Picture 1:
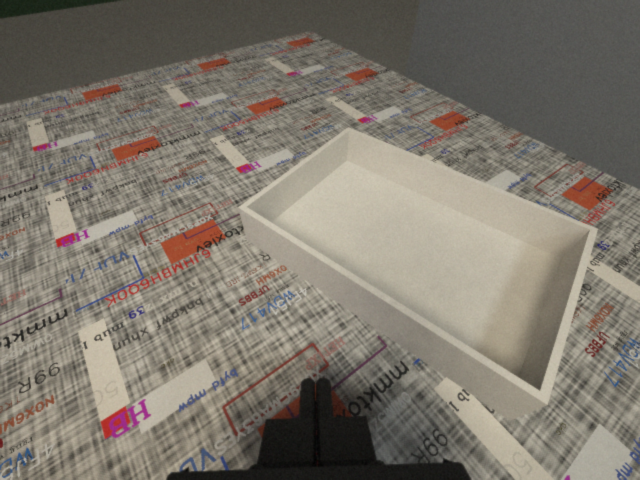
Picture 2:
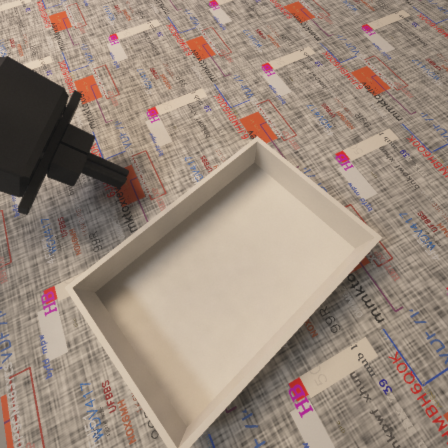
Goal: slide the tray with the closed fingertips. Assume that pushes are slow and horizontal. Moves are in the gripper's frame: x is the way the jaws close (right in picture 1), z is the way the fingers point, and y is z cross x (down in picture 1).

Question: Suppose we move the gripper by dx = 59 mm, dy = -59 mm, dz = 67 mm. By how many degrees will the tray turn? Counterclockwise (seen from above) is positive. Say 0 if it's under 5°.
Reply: 0
